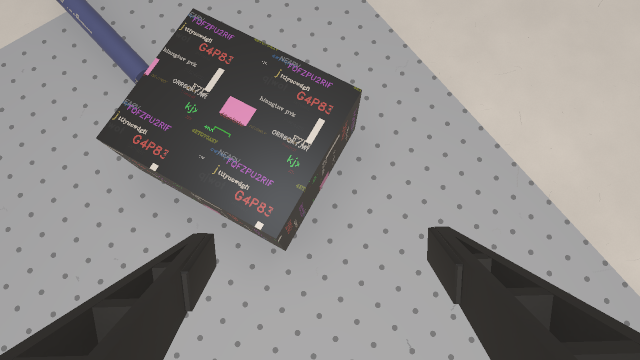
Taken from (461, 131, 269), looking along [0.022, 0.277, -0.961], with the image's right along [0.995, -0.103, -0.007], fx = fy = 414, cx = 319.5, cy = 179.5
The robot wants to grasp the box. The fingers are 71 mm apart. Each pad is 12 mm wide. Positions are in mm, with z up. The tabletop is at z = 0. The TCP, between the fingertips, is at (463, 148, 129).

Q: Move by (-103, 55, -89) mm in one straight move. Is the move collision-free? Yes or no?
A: No
